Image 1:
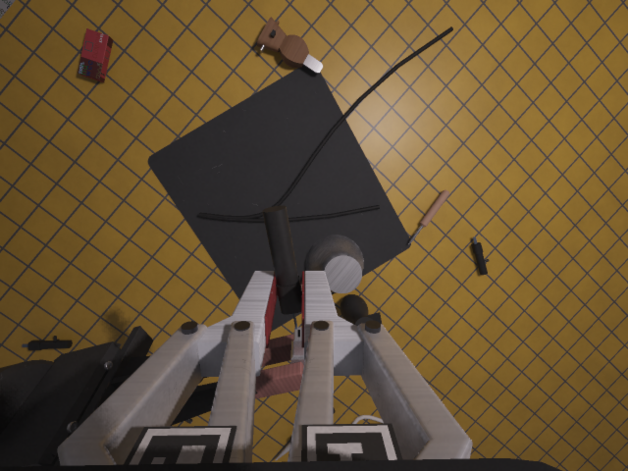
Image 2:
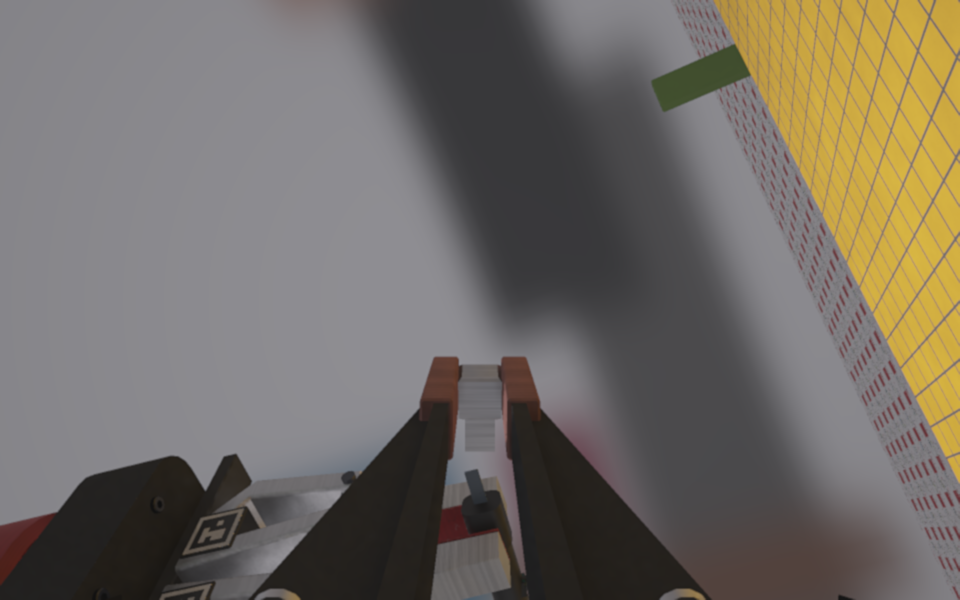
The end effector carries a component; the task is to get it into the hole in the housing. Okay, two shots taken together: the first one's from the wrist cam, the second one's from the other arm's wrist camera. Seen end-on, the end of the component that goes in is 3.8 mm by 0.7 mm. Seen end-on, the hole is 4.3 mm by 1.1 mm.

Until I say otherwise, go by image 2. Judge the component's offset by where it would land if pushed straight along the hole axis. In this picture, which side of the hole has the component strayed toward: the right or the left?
It has strayed toward the left.
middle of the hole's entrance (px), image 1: (299,333)
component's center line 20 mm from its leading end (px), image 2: (490,532)
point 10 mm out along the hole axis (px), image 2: (480,476)
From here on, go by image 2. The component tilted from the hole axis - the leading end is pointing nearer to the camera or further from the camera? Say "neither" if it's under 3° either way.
further
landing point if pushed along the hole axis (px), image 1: (296,337)
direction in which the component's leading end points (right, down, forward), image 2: [-0.27, -0.92, -0.28]
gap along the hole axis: 7.2 mm
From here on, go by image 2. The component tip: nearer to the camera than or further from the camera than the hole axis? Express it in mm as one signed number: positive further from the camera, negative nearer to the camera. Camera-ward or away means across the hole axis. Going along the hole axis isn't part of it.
-1.1
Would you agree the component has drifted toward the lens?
Yes
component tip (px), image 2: (470,470)
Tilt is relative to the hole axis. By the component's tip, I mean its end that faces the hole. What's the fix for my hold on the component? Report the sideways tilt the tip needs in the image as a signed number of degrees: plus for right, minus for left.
15°
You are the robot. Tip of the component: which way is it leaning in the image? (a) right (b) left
b
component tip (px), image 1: (296,326)
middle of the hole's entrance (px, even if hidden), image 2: (480,446)
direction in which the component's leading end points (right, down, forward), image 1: [0.14, 0.94, 0.30]
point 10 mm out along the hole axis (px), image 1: (299,318)
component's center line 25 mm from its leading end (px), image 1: (286,276)
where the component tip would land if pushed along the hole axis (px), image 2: (470,449)
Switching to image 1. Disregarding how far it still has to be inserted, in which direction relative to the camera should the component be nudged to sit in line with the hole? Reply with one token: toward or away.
away
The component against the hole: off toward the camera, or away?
toward the camera
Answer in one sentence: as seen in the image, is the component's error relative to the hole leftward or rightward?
Its error is leftward.
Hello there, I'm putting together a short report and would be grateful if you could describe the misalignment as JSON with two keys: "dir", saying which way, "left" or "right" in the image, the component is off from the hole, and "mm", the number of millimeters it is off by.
{"dir": "left", "mm": 1.2}
